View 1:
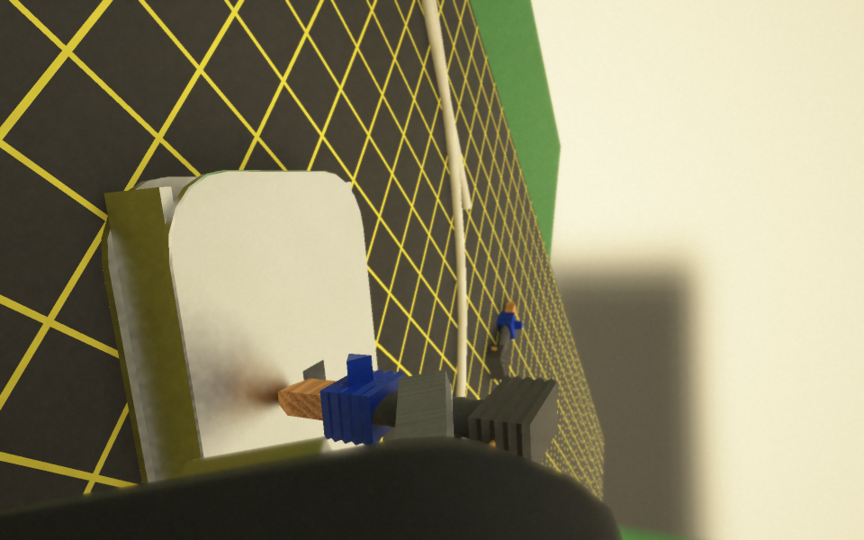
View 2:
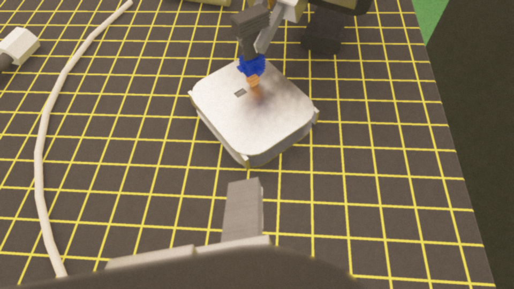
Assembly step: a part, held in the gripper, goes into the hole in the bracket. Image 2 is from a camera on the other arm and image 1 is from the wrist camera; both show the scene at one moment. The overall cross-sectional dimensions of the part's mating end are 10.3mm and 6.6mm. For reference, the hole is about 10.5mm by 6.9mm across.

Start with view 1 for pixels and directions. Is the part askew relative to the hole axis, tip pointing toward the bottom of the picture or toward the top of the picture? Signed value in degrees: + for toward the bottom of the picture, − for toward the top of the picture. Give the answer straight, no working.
-1

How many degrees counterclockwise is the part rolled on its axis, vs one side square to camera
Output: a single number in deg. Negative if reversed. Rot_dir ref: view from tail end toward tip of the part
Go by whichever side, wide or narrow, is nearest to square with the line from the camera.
25

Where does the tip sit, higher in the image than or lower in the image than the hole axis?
lower

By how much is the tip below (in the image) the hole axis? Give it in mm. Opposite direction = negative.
5.8

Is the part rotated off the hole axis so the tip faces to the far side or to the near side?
far side

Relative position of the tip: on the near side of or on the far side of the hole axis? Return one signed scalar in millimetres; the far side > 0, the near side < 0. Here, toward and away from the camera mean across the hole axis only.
-12.7

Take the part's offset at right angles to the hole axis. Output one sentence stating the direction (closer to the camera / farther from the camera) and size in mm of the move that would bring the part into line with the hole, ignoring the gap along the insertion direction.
Move it 12.7 mm farther from the camera.

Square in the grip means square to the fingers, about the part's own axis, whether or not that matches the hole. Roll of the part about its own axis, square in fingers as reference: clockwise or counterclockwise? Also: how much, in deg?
27° clockwise
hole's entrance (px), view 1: (314, 376)
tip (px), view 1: (285, 394)
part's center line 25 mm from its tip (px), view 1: (362, 404)
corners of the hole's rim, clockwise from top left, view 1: (302, 371), (323, 359), (326, 380), (305, 393)
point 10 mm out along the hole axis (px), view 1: (343, 378)
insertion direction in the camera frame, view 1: [-0.92, 0.01, 0.39]
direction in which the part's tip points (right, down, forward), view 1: [-0.90, 0.00, 0.43]
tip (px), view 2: (253, 84)
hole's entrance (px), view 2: (240, 92)
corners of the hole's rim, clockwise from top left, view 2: (233, 93), (243, 87), (247, 92), (237, 98)
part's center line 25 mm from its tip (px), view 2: (252, 63)
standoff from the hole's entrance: 0.3 mm
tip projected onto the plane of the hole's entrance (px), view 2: (253, 85)
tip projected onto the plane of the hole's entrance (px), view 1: (284, 394)

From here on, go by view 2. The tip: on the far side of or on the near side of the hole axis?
far side
